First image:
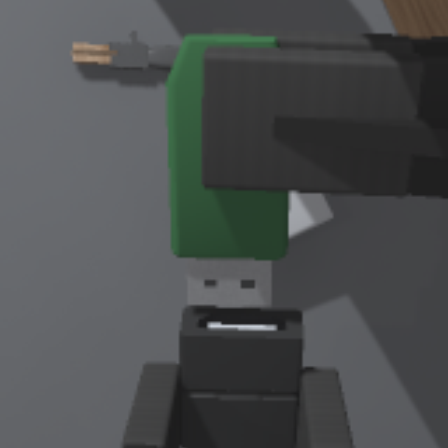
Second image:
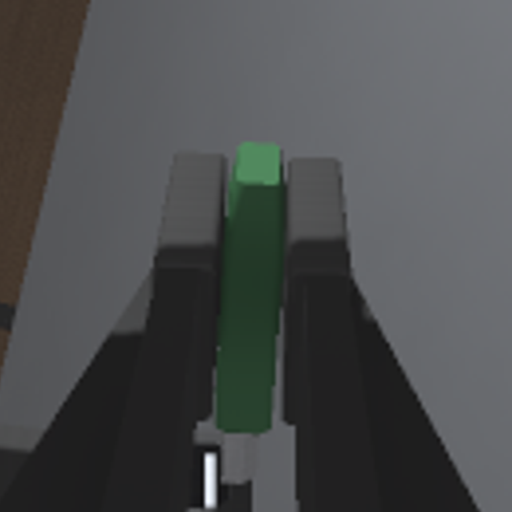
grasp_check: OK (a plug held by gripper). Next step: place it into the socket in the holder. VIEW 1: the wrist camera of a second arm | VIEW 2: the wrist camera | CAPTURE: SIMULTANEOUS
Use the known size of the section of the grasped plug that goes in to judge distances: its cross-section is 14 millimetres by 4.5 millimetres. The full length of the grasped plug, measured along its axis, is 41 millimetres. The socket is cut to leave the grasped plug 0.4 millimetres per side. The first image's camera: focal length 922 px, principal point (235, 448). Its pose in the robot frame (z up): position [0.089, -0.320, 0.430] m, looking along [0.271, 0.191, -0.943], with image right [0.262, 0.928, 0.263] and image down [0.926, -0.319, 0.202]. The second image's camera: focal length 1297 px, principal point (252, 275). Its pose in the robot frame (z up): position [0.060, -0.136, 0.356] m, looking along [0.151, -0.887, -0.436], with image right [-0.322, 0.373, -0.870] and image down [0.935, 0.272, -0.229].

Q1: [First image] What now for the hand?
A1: Move the plug 2.2 mm right and 3.9 mm toward the camera. Then slide it straight in.
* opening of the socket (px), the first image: (242, 322)
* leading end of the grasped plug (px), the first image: (229, 302)
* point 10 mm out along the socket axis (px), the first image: (244, 266)
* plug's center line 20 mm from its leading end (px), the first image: (230, 185)
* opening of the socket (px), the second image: (210, 474)
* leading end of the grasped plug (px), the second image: (240, 454)
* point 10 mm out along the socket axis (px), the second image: (211, 410)
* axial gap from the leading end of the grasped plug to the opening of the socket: 1.8 mm
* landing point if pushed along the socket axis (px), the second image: (239, 465)
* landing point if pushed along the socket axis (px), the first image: (229, 311)
